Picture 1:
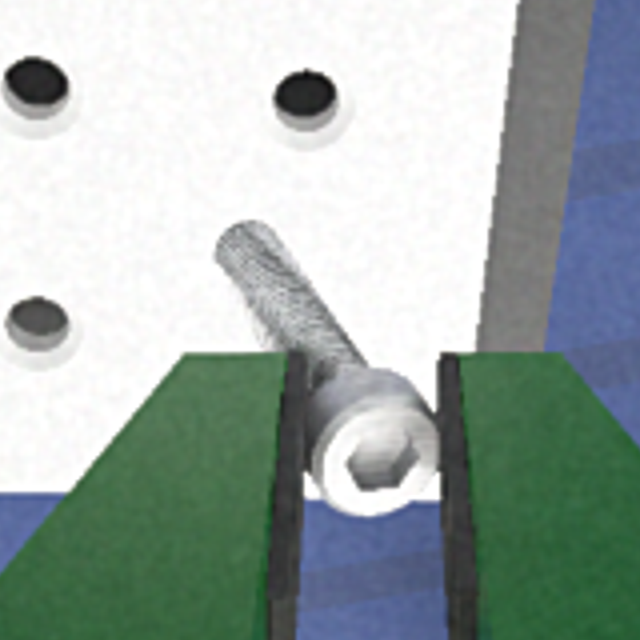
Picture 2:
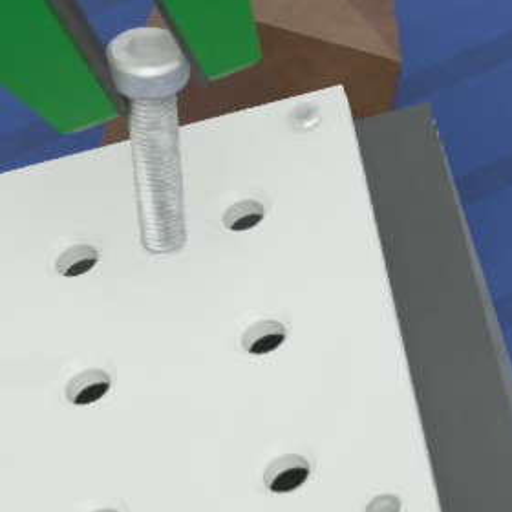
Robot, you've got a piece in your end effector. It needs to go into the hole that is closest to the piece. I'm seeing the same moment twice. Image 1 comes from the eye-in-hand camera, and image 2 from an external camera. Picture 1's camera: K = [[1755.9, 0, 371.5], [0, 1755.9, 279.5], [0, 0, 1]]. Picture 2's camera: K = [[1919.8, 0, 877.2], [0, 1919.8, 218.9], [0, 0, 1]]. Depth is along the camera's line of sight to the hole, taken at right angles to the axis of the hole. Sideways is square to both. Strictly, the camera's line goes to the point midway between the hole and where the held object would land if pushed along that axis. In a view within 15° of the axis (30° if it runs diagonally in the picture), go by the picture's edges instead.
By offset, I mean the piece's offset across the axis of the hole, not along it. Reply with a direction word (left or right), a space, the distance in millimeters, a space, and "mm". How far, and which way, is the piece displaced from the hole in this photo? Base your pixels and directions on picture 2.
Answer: left 5 mm
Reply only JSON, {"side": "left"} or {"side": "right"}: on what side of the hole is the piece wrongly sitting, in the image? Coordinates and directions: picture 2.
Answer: {"side": "left"}
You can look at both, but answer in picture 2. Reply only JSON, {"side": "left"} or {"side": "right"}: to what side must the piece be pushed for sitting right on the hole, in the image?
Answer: {"side": "right"}
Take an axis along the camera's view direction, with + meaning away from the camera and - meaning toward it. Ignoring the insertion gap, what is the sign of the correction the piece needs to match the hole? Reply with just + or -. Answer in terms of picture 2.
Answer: +
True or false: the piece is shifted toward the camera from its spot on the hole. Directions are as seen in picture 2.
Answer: True
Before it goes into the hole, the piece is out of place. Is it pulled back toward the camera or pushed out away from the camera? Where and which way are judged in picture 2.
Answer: Pulled back
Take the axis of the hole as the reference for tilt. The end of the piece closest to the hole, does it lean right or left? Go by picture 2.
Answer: It leans left.
